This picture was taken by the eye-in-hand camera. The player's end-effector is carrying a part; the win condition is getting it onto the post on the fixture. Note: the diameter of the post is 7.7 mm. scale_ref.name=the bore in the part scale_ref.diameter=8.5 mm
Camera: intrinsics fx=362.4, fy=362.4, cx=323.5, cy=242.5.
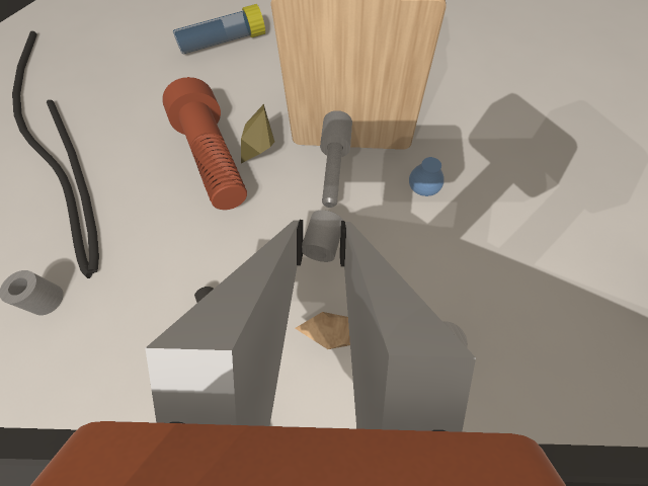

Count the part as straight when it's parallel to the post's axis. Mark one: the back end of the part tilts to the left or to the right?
left
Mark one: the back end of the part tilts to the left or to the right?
left
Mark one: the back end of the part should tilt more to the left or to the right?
right
